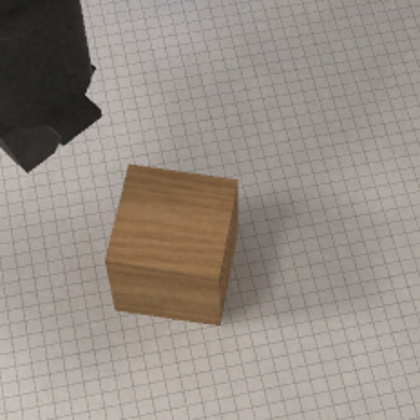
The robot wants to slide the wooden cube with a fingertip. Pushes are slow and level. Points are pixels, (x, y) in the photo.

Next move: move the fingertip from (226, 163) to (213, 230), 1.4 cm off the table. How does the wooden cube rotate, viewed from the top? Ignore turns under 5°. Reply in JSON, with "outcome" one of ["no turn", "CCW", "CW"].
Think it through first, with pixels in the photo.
In the photo, it goes mostly down.
The center of mass is at (175, 246). Projected to the push's height, it's at (176, 259).
The push's line passes right of the center of mass.
Pushing down, right of the center of mass, turns it clockwise.
Answer: {"outcome": "CW"}
